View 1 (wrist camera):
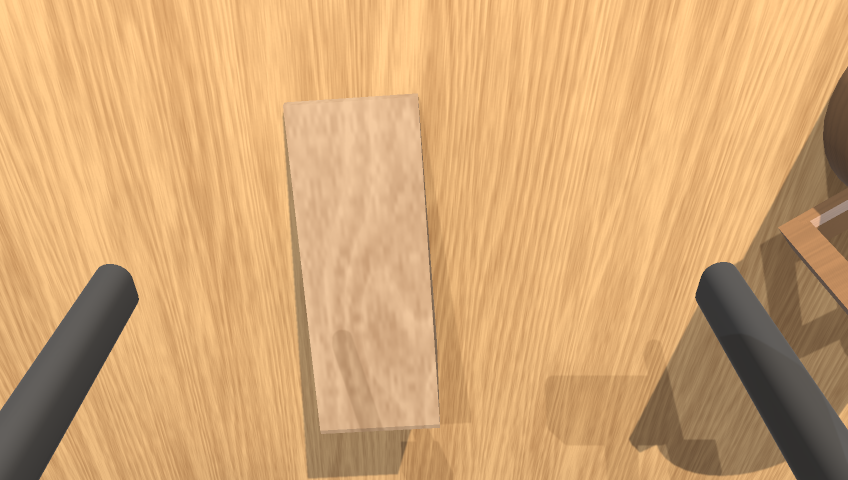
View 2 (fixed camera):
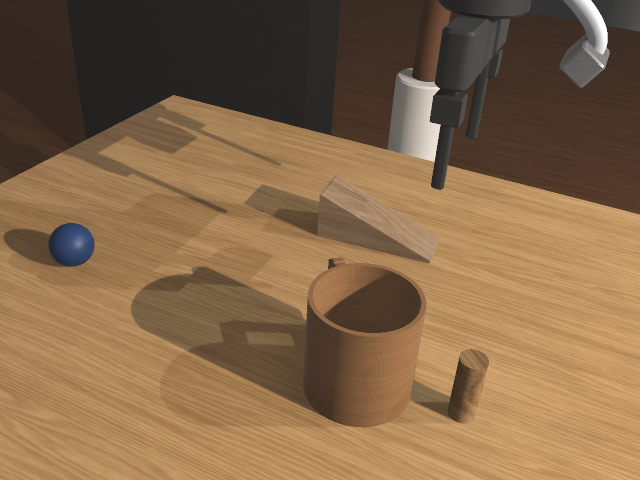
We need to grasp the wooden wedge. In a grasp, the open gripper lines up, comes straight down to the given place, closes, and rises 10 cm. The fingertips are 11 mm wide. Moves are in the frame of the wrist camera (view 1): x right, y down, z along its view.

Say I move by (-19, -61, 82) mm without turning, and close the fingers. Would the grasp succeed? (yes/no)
no

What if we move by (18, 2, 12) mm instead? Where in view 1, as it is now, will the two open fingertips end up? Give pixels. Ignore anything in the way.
(252, 289) and (756, 288)

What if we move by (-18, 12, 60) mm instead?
(169, 311) and (541, 309)

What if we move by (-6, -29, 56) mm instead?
(206, 164) and (586, 163)

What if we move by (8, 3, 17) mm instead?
(210, 291) and (700, 289)
